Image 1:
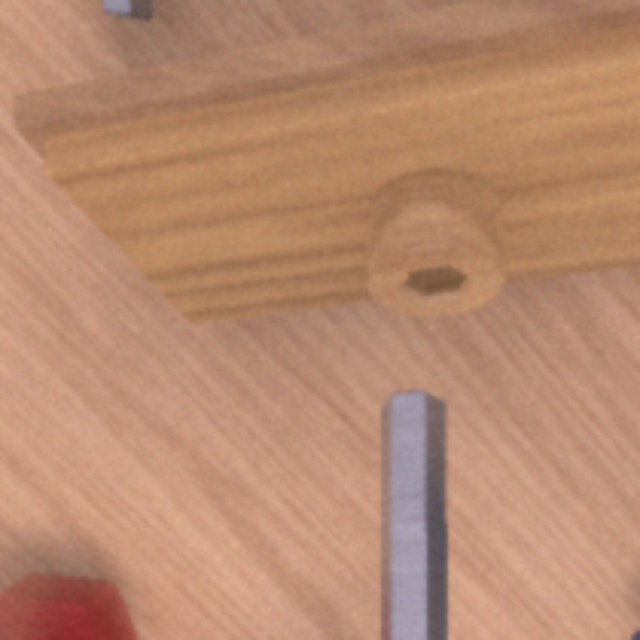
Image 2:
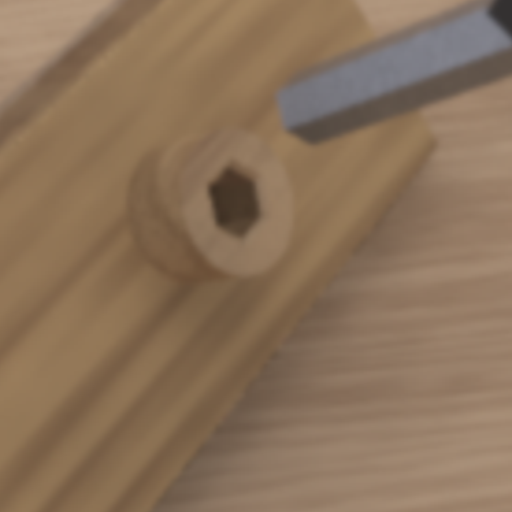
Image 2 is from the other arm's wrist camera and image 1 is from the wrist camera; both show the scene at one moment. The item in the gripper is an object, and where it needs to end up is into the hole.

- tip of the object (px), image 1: (412, 401)
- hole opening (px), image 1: (435, 285)
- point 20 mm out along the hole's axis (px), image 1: (437, 415)
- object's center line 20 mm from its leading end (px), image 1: (413, 542)
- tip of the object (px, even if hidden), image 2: (301, 110)
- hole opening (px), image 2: (239, 201)
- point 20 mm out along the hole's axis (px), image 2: (343, 180)
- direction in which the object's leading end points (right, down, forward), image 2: [-0.67, 0.11, 0.74]
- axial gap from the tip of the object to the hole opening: 22 mm
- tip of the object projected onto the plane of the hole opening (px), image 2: (187, 140)
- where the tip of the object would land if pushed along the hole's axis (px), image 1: (410, 247)
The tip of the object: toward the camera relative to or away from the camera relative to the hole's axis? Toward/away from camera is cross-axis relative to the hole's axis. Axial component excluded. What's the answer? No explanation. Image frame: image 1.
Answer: toward
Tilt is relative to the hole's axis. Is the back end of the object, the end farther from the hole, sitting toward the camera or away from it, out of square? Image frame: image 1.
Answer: Toward the camera
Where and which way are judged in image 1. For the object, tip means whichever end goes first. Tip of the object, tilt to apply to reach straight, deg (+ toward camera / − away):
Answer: 4.4°
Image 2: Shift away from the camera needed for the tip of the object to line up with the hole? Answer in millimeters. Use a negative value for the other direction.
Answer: +6
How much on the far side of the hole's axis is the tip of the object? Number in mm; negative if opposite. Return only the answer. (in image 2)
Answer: -6
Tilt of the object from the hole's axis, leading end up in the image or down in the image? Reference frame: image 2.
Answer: down
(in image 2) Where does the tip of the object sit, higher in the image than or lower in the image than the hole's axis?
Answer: higher
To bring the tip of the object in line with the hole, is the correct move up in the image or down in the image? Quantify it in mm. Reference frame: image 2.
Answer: 9 mm down
